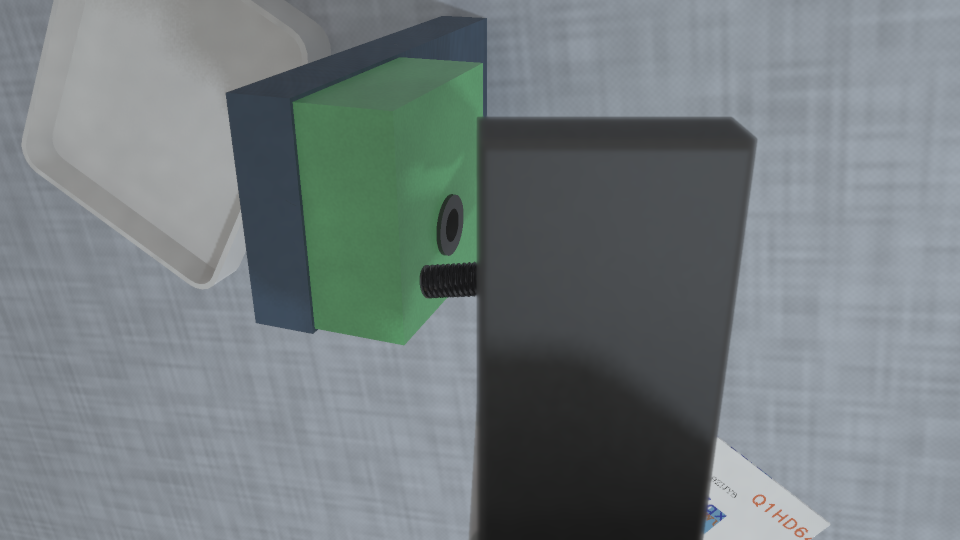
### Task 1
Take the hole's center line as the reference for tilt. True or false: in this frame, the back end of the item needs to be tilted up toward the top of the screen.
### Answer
False

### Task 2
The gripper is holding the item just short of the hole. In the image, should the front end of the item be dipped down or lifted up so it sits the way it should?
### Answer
up

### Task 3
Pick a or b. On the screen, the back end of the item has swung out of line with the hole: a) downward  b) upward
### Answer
b

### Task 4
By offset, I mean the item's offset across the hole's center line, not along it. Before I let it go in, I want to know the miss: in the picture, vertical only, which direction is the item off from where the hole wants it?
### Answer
Down

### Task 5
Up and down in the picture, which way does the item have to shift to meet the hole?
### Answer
Up

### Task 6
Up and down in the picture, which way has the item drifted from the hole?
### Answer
Down

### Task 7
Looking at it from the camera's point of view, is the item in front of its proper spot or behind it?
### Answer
front

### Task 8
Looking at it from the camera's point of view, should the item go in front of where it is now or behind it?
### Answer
behind
